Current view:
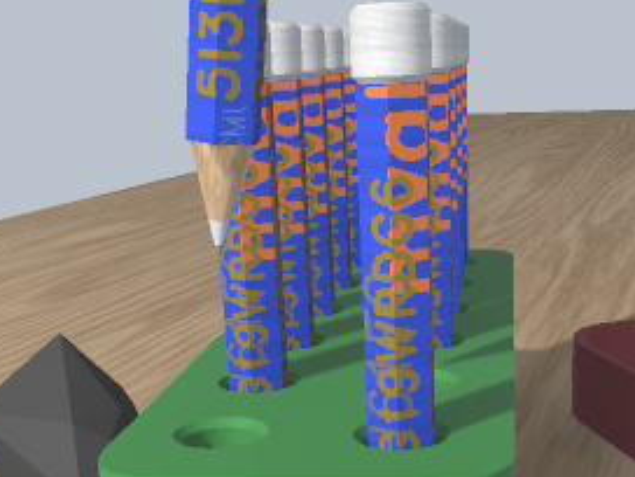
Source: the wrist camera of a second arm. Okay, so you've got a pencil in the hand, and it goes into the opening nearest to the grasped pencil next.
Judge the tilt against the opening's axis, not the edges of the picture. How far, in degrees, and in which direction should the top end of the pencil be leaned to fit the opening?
6.6° to the left
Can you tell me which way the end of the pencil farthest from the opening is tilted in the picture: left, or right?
Right
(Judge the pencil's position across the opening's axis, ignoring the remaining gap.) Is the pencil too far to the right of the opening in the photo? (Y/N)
Y
